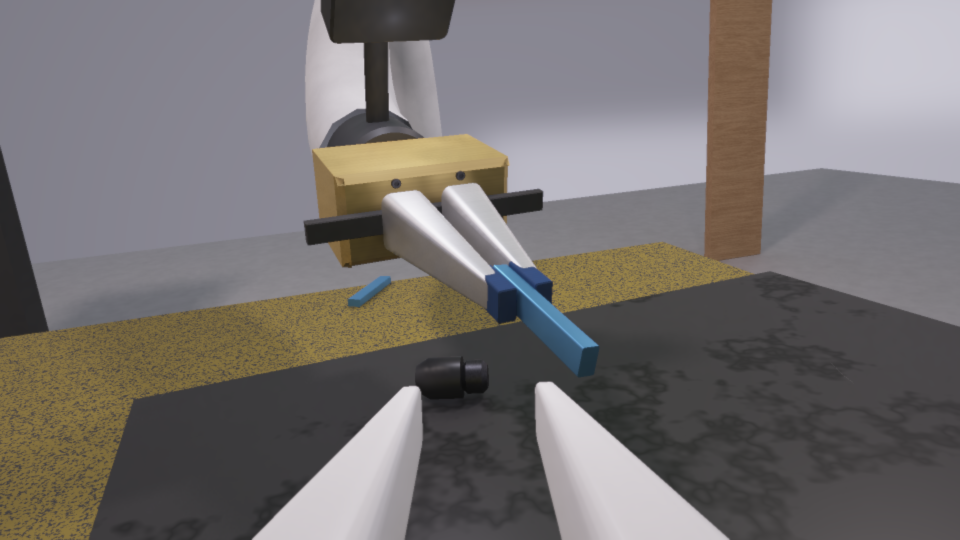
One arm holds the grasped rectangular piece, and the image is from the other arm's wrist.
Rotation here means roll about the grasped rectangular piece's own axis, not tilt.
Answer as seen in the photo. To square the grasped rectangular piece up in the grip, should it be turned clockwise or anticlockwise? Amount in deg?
6.6° anticlockwise

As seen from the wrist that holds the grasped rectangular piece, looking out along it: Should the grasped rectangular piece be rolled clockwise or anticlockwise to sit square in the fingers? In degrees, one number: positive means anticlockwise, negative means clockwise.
-6.6
